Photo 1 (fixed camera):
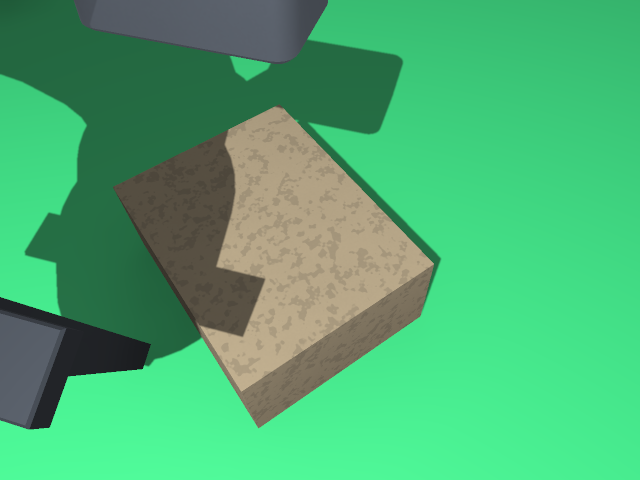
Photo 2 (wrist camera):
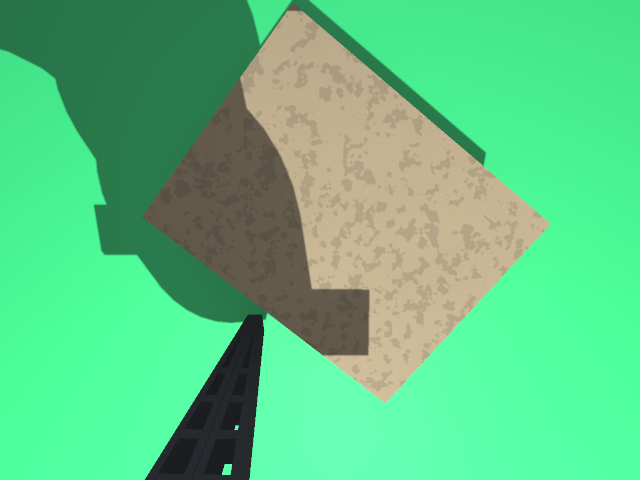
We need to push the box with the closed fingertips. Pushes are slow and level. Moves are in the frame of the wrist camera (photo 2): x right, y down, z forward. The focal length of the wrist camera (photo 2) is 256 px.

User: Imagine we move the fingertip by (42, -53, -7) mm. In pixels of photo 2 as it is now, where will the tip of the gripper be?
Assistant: (346, 207)

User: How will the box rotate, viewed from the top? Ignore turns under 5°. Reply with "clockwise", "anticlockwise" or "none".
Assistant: none

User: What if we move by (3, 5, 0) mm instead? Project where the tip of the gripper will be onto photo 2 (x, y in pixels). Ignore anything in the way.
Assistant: (261, 333)

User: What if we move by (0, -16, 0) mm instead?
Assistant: (256, 287)
